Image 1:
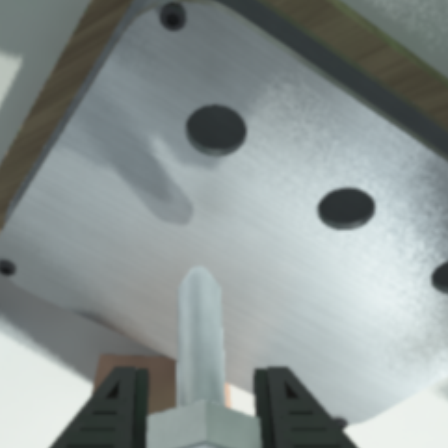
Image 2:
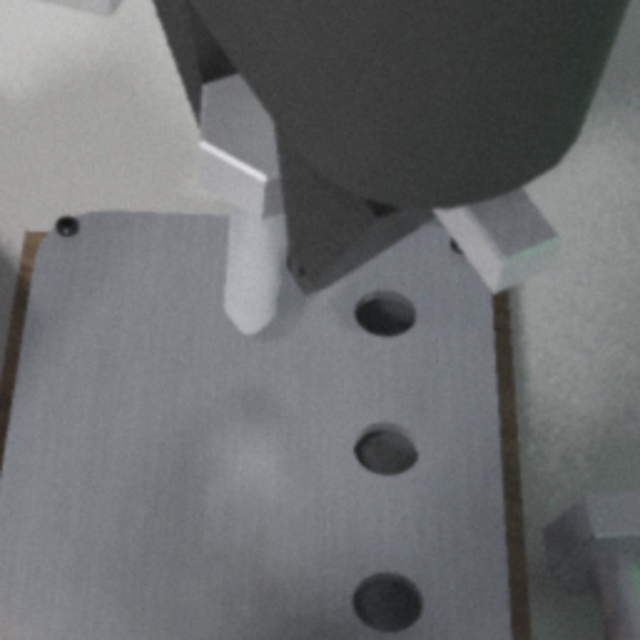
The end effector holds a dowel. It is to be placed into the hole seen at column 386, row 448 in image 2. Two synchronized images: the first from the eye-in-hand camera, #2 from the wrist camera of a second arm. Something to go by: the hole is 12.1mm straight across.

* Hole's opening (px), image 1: (346, 209)
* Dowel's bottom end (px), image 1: (198, 272)
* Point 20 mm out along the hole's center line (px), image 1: (347, 280)
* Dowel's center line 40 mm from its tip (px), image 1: (201, 431)
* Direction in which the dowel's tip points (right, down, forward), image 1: [0.00, -0.80, 0.59]
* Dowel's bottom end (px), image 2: (248, 325)
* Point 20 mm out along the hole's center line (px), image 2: (397, 374)
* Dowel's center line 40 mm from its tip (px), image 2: (264, 163)
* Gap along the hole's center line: 0.0100 m
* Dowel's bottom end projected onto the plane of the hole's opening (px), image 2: (248, 363)
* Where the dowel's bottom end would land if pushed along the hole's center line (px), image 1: (203, 239)
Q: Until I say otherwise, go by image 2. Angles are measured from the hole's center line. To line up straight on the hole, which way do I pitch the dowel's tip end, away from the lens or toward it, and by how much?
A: Toward the lens, 6°
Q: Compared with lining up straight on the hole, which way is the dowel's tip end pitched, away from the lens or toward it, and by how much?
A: Away from the lens, 6°
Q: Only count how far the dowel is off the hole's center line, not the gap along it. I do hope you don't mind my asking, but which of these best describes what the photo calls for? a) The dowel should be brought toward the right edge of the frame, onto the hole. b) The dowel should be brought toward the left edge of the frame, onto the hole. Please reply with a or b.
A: a
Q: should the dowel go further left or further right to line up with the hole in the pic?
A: further right
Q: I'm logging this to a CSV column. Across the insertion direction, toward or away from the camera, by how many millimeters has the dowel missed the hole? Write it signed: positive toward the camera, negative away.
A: -17.9
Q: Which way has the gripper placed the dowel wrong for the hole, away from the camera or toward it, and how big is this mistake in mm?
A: Away from the camera, 17.9 mm.
